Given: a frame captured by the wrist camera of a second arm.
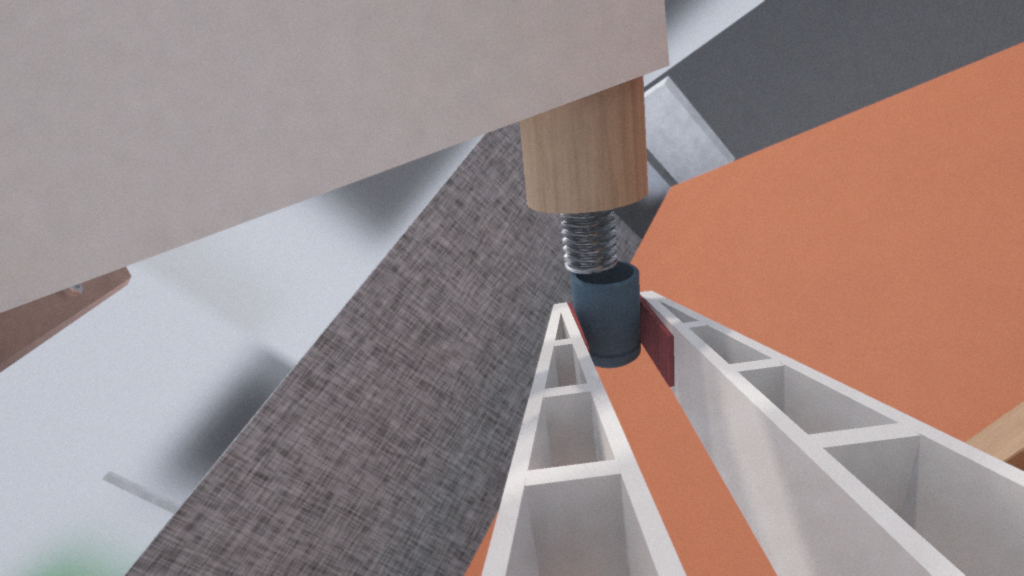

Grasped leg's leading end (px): (590, 264)
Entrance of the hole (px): (604, 272)
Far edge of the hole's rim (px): (603, 261)
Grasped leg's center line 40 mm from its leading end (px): (581, 124)
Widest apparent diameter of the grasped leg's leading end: 49 px
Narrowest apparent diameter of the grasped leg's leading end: 18 px
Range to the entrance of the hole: 12.8 cm
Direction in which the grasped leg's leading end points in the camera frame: [0.14, 0.90, 0.41]
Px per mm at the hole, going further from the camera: 1.4
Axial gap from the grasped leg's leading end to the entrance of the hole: 0 mm
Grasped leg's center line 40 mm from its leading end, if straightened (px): (581, 124)
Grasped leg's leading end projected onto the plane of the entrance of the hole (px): (590, 265)
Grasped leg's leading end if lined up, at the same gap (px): (604, 271)

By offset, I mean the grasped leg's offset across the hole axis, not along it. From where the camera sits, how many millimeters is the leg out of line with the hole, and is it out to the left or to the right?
4 mm, to the left

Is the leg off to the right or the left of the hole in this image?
The left

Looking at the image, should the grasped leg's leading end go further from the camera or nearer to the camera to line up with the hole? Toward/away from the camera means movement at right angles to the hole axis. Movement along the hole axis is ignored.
Nearer

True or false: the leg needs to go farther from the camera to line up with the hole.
False

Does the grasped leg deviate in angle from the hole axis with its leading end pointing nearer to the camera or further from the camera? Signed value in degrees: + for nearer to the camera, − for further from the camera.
0
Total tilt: 0 degrees
